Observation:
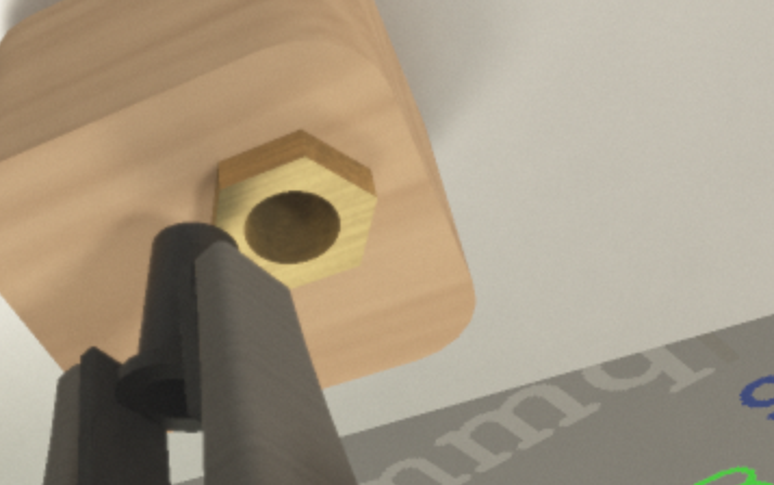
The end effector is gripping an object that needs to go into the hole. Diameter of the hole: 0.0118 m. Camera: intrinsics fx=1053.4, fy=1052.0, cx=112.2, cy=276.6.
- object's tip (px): (195, 250)
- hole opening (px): (292, 228)
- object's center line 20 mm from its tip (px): (180, 394)
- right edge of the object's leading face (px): (239, 250)
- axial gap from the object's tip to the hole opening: 6 mm
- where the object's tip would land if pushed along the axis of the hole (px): (194, 220)
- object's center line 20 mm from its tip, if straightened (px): (197, 375)
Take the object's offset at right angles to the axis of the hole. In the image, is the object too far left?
Yes
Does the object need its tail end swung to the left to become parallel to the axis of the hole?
no
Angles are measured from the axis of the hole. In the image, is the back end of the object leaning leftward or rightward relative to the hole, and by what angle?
Leftward, 5.9°
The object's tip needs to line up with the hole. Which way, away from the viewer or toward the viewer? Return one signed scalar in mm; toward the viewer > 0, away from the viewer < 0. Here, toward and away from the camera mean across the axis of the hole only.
-2
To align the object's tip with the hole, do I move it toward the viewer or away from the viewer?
away
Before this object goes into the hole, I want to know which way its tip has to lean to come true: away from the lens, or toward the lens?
Away from the lens
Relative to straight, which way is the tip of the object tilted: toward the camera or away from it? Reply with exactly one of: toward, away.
toward
